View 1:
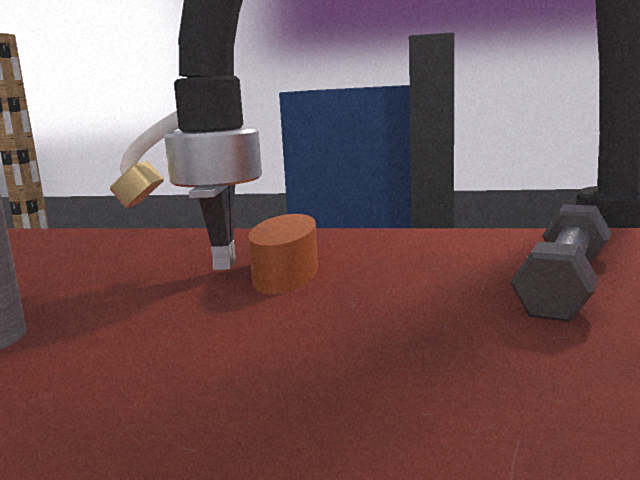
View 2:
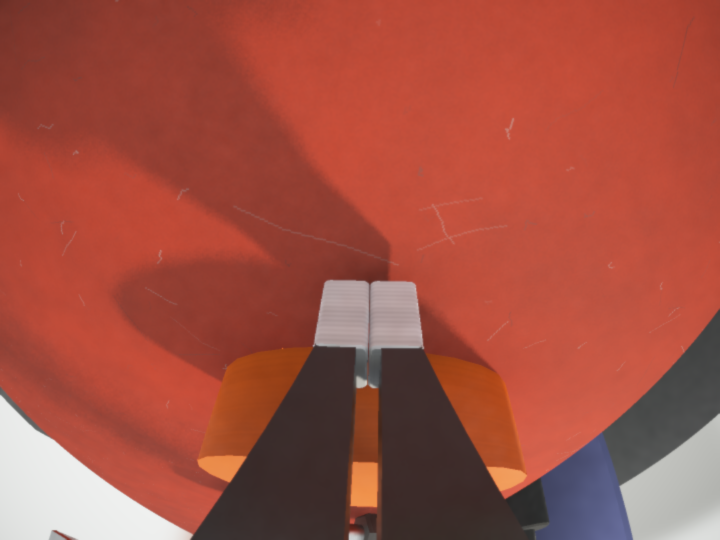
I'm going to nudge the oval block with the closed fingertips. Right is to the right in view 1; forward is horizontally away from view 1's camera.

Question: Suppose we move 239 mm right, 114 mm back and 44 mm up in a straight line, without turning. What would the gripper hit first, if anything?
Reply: The oval block
